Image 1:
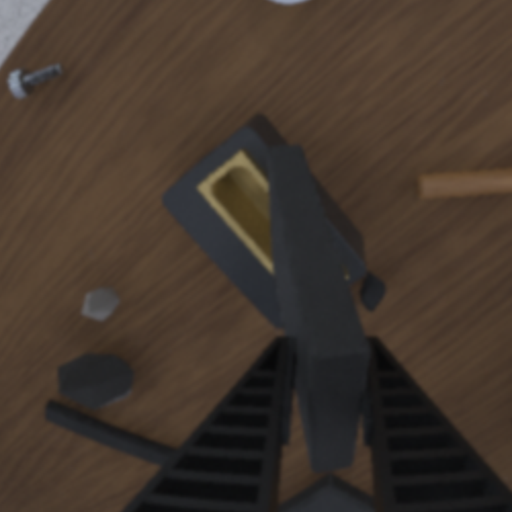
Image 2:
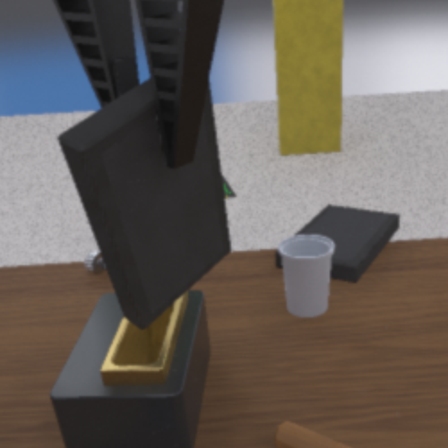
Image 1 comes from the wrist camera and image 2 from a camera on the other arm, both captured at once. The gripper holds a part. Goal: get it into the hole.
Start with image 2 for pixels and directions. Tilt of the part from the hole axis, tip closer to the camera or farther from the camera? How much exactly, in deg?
20° farther
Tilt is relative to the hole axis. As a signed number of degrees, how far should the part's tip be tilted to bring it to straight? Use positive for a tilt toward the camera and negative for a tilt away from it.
+20°
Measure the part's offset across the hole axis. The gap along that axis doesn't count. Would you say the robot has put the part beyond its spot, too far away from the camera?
Yes
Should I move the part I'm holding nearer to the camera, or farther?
I should move it nearer.
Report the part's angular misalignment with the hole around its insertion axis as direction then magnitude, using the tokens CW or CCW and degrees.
CW 38
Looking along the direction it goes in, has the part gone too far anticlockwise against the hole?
No
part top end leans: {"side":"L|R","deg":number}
{"side":"L","deg":4}
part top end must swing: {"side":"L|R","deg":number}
{"side":"R","deg":4}
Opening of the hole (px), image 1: [273, 234]
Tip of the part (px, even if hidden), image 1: [286, 212]
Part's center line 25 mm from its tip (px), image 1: [296, 257]
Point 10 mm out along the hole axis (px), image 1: [270, 245]
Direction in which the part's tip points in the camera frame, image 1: [-0.19, -0.55, 0.81]
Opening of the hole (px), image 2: [148, 321]
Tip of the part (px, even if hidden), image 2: [180, 283]
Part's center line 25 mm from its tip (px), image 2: [170, 240]
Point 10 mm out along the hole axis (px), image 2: [144, 301]
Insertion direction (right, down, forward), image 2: [0.05, 0.86, 0.50]
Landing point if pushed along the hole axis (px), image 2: [184, 311]
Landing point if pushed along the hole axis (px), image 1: [289, 199]
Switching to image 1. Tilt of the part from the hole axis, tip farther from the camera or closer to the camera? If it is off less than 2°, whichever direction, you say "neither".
Closer
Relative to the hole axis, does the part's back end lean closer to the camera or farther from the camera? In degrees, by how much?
11° farther
